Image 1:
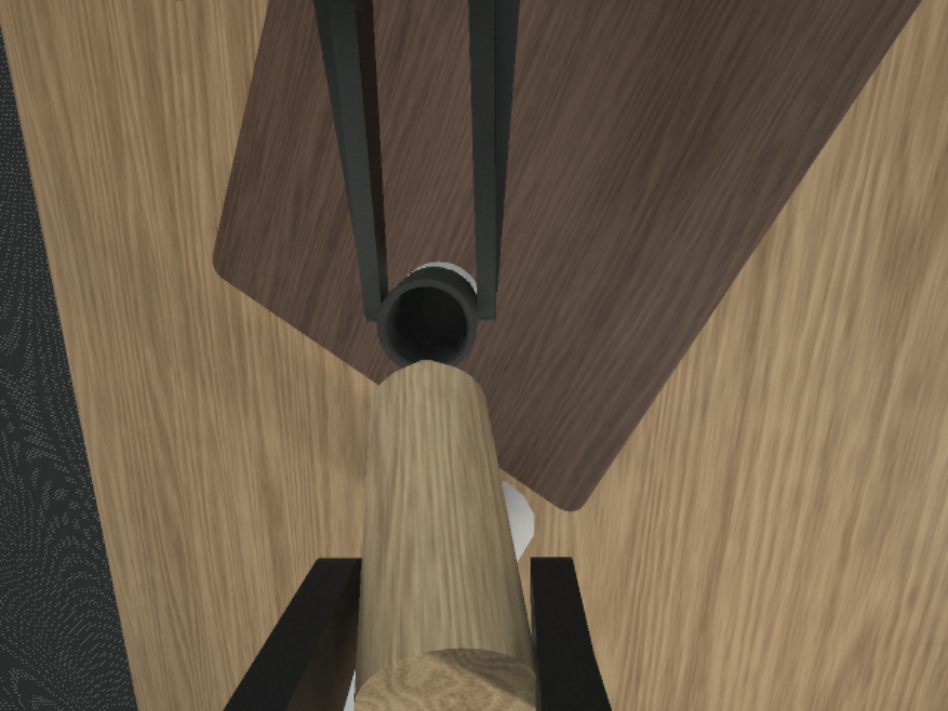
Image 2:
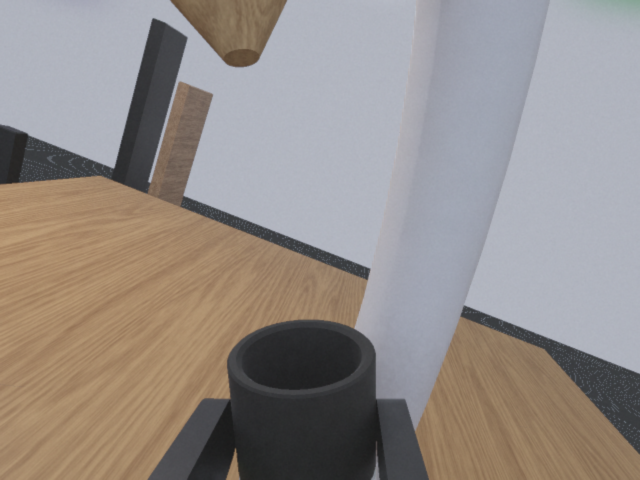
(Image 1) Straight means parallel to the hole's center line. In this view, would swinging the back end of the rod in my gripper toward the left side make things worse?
No

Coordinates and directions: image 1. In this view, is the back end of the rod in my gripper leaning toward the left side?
No

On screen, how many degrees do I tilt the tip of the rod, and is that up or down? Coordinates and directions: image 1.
18°, down

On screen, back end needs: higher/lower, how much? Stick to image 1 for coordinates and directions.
Higher, 18°

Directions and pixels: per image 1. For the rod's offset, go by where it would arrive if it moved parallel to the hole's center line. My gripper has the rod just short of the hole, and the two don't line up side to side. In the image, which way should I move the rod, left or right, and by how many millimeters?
Left, 5.9 mm

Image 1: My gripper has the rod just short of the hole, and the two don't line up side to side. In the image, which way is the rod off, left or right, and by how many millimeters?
Right, 5.9 mm

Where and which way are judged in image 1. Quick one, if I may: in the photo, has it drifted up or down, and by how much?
Up, 2.5 mm

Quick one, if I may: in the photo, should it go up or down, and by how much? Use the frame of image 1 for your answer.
Down, 2.5 mm
